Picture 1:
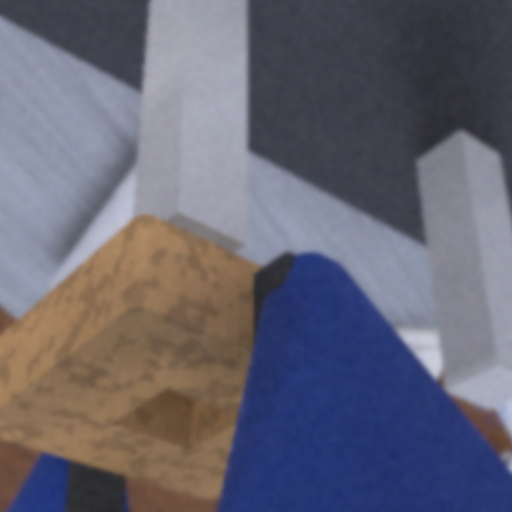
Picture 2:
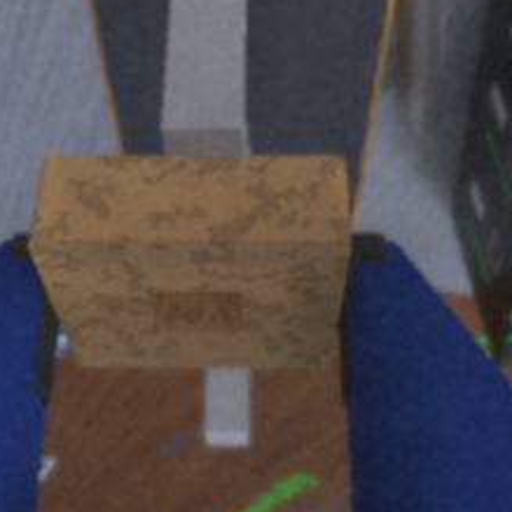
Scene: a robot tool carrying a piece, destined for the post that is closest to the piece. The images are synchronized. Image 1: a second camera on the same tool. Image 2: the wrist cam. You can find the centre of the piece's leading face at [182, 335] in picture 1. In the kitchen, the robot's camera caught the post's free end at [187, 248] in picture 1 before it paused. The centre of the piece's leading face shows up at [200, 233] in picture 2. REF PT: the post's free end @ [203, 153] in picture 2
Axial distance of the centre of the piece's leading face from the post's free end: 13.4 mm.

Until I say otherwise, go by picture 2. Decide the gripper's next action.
It's lined up and straight, so slide it straight on.

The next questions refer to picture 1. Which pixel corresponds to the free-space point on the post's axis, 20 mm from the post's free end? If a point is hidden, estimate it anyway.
[182, 383]

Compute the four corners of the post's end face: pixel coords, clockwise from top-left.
[129, 252], [177, 211], [246, 244], [196, 281]

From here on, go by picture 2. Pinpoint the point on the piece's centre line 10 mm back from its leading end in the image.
[197, 300]

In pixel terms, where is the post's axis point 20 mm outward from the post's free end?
[198, 277]

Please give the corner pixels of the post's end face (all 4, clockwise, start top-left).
[161, 129], [242, 129], [243, 175], [168, 175]

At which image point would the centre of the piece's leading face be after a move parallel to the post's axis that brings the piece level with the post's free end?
[203, 152]

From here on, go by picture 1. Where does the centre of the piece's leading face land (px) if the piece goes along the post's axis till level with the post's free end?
[186, 248]
